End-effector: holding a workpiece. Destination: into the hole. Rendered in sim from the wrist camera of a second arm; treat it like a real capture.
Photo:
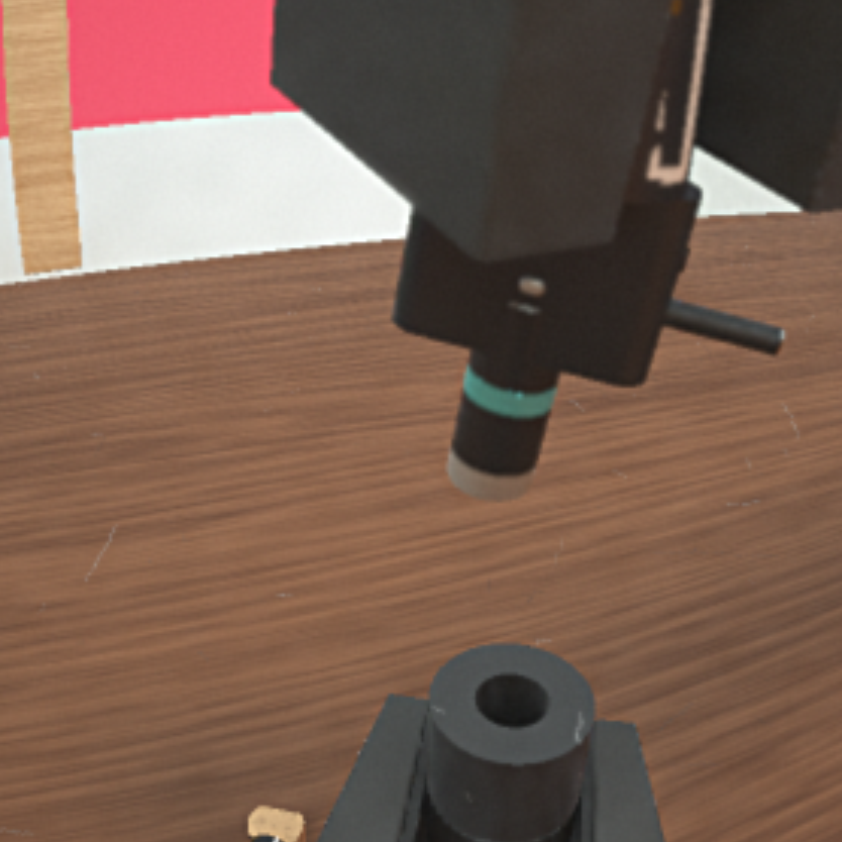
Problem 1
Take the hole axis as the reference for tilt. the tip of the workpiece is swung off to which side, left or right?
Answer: left

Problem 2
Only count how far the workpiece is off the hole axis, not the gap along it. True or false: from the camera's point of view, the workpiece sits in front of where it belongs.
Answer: True

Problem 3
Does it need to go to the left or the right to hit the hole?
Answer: right

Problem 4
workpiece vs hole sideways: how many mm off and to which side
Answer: 2.8 mm, left

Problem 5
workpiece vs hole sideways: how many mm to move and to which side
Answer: 2.8 mm, right
